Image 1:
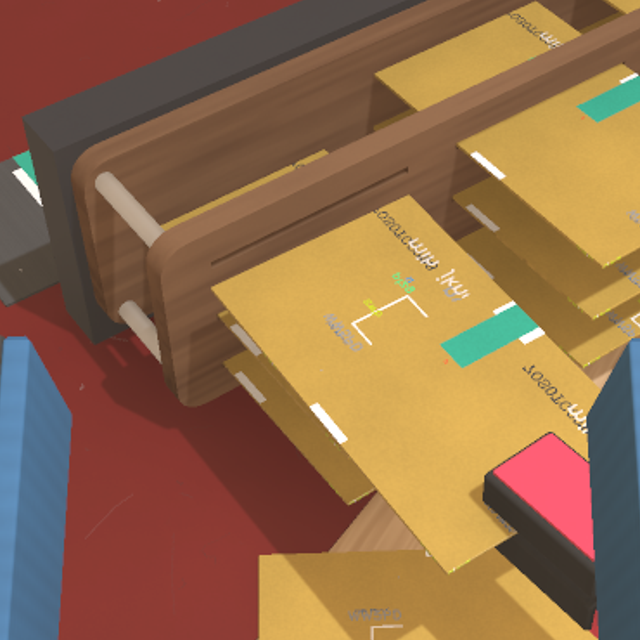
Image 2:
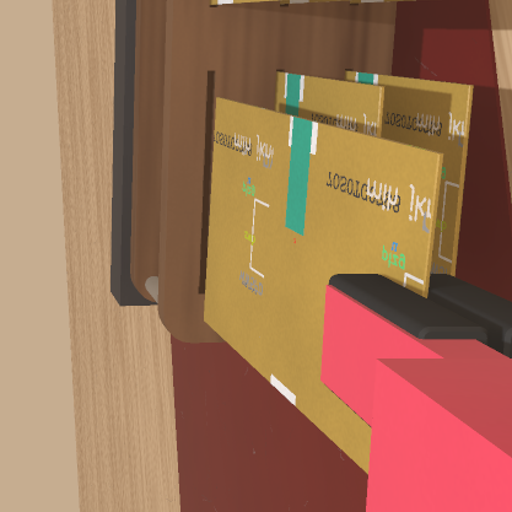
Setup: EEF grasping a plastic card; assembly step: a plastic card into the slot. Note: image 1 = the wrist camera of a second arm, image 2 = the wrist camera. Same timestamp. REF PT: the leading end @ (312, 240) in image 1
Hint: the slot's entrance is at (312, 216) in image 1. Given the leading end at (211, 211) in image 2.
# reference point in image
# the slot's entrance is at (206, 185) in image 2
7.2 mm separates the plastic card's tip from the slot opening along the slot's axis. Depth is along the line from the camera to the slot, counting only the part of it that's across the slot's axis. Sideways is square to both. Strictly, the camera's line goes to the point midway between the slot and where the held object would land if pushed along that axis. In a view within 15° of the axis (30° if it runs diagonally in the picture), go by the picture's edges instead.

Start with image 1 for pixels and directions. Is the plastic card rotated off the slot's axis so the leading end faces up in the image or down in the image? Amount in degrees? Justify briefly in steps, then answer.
Leading end at (312, 240)
50 mm back along its center line: (445, 387)
If it were straight, that would be at (449, 375)
The difference has a component of 11.5 px down in the image
At about 4.82 px/mm, that's 11.5 / 4.82 = 2.4 mm
Its tail end leans asin(2.4 / 50) = 3° that way, so its leading end points up in the image
Final answer: 3° up

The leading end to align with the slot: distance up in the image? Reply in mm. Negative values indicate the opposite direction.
3.9

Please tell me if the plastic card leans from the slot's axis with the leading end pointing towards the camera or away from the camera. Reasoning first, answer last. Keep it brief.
If it were straight, the plastic card would be seen about 53° from end-on
It's seen about 56° from end-on
Its tail end leans 56 - 53 = 3° away from the camera, so its leading end points towards the camera
Final answer: towards

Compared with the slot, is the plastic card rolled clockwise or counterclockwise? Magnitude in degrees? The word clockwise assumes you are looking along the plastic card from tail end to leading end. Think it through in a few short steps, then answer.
Across its leading end, its midline runs from (215, 285) to (403, 197)
Matched to the slot, that would run from (215, 286) to (403, 196)
So it's rolled about 1° clockwise
Final answer: 1° clockwise

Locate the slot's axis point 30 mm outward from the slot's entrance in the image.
(390, 292)

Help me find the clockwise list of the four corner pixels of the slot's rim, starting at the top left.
(211, 261), (407, 167), (406, 174), (212, 268)

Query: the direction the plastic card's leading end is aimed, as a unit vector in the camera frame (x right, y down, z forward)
[-0.57, -0.68, 0.46]

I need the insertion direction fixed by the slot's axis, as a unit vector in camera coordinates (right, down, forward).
[-0.58, -0.63, 0.51]

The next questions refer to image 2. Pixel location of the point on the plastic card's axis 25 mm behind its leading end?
(253, 236)

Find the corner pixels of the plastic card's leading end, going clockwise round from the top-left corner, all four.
(215, 103), (219, 103), (207, 314), (203, 314)

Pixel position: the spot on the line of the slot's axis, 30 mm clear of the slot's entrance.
(247, 209)

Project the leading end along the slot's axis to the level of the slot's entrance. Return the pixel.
(202, 205)

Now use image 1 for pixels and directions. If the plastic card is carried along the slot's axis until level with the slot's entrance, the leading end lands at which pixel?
(294, 222)

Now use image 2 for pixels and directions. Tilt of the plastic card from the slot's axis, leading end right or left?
left

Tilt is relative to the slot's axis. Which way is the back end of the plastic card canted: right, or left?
It's canted right.
